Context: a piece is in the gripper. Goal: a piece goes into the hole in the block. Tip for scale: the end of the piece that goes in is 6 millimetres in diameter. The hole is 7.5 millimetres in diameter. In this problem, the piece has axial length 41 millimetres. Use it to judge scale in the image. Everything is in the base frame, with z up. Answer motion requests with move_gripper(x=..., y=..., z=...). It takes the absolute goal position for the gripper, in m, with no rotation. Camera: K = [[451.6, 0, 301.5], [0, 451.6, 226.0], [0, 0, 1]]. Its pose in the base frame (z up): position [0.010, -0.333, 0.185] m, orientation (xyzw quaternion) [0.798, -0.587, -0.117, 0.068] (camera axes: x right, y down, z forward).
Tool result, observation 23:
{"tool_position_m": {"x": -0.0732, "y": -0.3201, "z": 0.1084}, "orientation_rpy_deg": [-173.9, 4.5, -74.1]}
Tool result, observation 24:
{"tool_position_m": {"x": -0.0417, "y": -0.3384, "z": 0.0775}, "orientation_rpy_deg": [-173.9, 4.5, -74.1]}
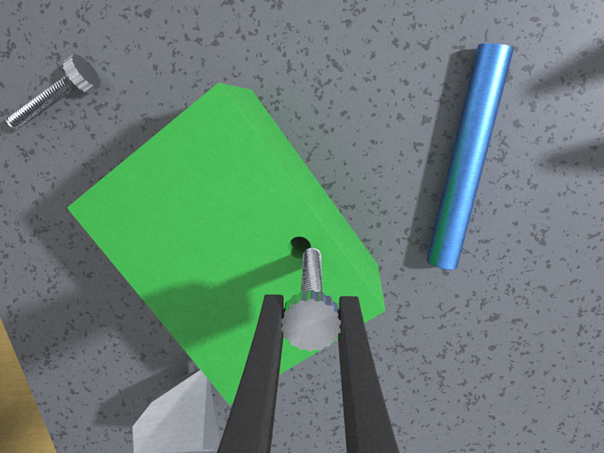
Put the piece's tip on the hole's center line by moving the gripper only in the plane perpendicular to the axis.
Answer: move_gripper(x=-0.0405, y=-0.3338, z=0.0775)
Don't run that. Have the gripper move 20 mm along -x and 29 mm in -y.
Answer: move_gripper(x=-0.0617, y=-0.3674, z=0.0775)
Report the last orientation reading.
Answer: [-173.9, 4.5, -74.1]
